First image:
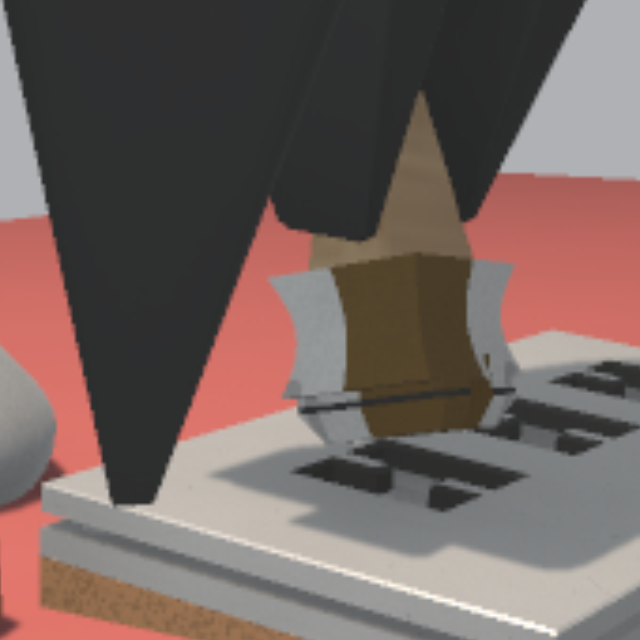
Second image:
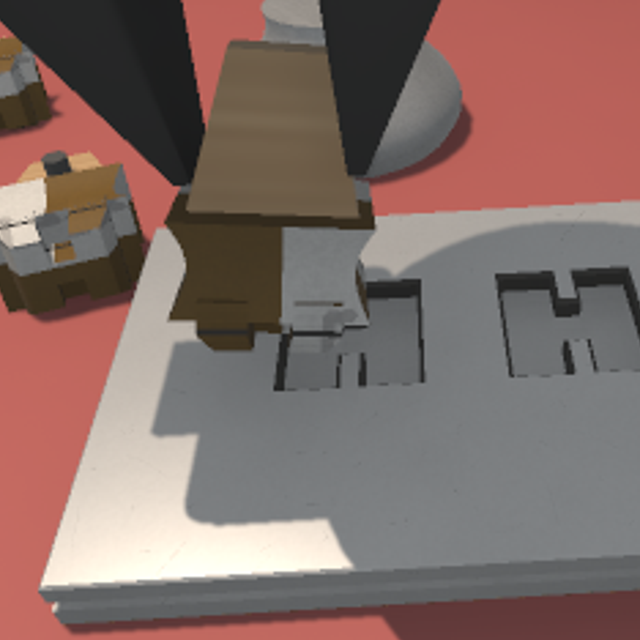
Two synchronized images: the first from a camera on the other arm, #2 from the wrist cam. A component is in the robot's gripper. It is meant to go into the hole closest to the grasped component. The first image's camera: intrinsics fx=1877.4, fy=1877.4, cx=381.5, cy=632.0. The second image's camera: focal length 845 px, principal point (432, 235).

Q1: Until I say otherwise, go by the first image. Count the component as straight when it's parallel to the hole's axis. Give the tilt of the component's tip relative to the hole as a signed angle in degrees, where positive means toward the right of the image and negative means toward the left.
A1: +11°
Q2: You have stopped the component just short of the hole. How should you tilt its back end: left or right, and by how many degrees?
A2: Right, 11°
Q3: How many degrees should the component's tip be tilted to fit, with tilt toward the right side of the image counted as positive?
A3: -11°
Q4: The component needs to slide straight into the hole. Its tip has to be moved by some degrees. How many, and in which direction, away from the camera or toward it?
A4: 16 degrees, away from the camera.
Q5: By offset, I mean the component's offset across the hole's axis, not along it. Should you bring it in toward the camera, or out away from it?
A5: Out away from it
